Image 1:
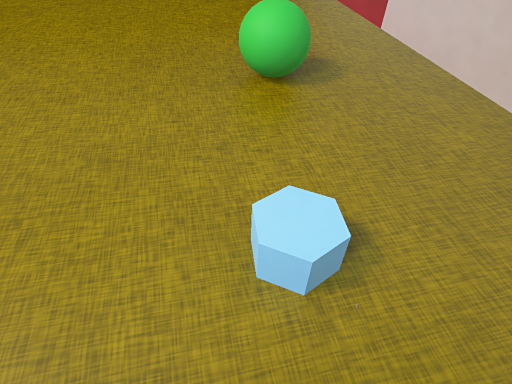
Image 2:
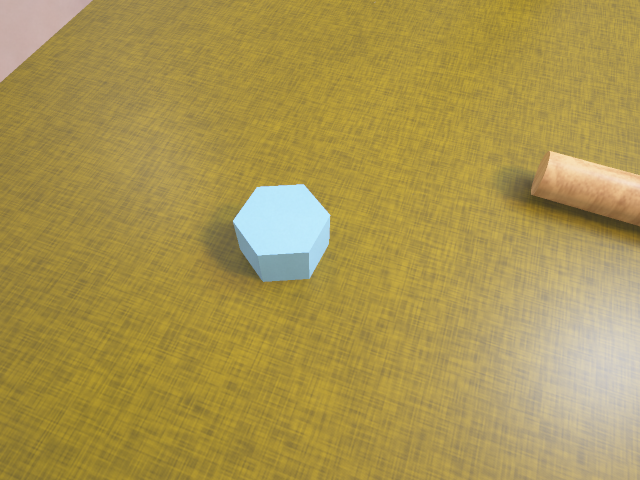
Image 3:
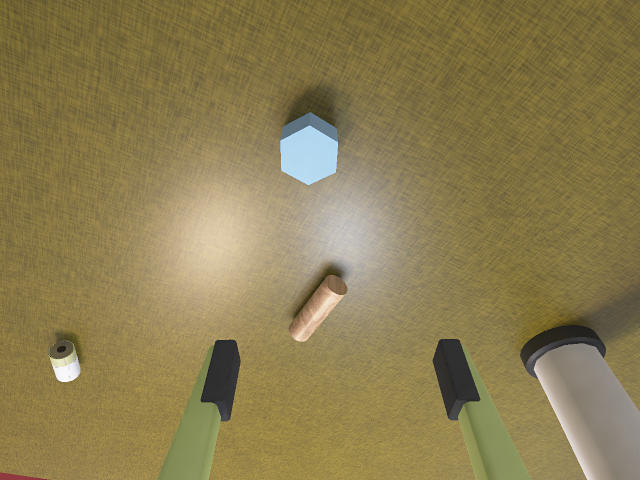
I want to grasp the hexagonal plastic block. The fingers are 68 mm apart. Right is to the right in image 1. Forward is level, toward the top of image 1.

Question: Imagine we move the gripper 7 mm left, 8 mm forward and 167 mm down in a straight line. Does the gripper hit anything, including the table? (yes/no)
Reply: no
